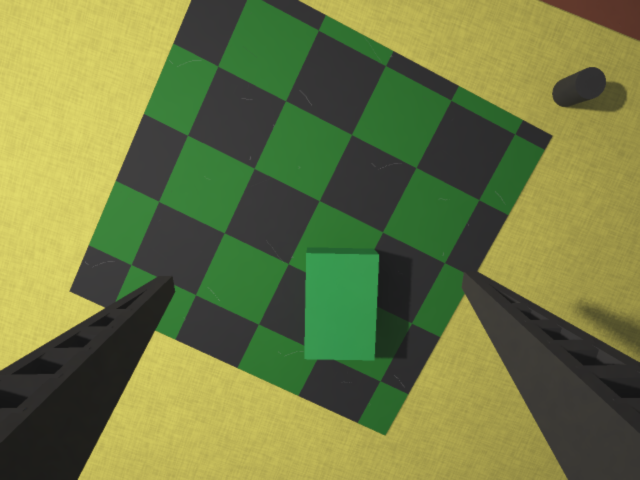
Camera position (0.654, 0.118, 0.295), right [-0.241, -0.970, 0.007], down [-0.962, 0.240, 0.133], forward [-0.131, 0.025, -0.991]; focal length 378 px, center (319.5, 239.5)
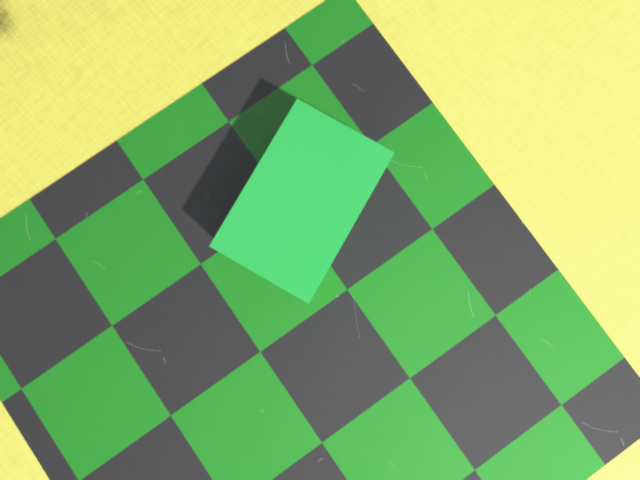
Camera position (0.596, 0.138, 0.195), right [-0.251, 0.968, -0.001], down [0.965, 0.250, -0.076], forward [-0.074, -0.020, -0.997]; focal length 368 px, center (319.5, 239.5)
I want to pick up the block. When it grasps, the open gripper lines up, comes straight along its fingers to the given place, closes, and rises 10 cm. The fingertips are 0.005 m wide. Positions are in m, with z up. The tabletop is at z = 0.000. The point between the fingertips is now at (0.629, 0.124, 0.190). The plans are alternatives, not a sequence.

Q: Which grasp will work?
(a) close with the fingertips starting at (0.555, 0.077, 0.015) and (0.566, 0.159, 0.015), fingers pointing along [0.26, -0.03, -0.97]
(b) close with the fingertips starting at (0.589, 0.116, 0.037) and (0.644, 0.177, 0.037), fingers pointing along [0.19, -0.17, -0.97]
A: (a)

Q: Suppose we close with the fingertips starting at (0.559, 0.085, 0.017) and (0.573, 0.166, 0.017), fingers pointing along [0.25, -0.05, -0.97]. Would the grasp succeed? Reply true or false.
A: true

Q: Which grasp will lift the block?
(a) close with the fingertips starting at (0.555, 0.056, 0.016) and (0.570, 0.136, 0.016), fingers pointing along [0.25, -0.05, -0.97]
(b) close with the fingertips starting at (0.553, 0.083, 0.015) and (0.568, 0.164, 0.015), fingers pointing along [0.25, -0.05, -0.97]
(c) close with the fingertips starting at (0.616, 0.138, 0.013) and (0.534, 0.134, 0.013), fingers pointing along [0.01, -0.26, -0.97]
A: (b)
